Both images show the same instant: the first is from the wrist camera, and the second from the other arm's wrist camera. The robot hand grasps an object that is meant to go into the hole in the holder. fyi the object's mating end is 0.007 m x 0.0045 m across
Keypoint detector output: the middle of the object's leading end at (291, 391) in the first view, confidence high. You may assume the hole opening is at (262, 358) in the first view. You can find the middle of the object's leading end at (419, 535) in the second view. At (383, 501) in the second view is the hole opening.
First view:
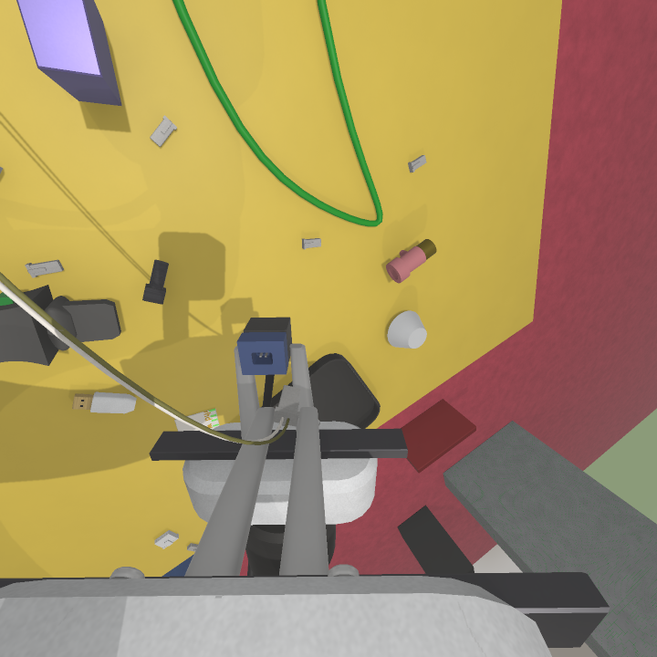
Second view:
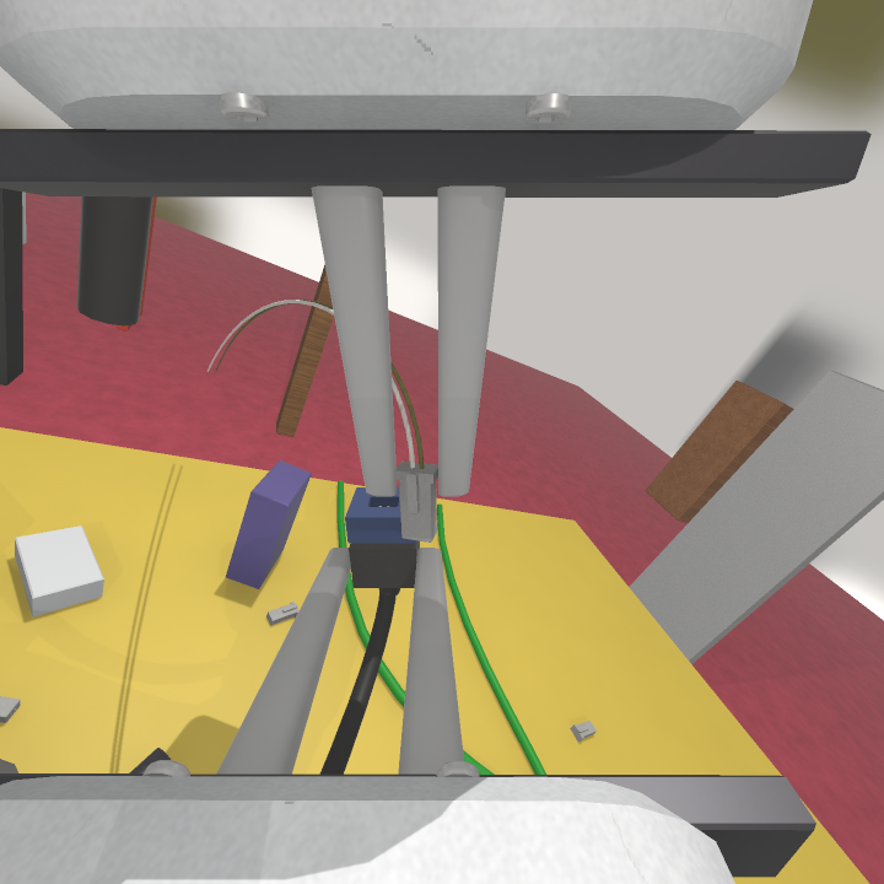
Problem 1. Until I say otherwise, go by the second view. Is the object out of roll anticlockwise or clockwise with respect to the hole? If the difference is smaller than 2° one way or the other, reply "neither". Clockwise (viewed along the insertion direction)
clockwise
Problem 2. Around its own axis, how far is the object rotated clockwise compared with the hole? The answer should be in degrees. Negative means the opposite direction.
15
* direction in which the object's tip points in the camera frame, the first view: [0.01, -0.39, 0.92]
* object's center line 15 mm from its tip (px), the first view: (286, 415)
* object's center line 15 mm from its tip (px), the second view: (417, 475)
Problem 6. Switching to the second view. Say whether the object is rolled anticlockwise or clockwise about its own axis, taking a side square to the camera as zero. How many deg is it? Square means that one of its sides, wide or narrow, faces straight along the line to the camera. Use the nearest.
clockwise, 20°
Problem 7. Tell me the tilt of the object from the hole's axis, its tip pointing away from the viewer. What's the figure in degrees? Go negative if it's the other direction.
-3
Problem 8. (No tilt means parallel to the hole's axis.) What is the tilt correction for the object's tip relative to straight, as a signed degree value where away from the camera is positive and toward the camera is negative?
+3°
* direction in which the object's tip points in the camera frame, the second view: [0.01, 0.93, 0.37]
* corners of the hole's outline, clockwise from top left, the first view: (251, 352), (271, 352), (273, 364), (252, 364)
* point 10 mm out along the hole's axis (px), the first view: (256, 373)
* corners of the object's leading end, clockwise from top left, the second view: (408, 528), (437, 532), (431, 543), (401, 539)
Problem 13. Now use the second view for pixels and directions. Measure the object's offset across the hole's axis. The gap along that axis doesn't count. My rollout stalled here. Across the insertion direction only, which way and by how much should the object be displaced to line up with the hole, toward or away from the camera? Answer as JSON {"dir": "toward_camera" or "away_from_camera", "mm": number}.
{"dir": "away_from_camera", "mm": 16}
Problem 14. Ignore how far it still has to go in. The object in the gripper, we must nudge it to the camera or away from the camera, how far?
Away from the camera, 16 mm.
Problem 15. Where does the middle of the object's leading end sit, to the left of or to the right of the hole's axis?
right
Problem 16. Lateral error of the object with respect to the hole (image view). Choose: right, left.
Right
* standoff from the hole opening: 0 mm
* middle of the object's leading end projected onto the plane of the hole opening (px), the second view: (419, 536)
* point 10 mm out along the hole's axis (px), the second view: (381, 467)
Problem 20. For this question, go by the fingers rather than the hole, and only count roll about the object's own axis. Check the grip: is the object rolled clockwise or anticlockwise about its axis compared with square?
clockwise
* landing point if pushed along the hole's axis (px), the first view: (291, 390)
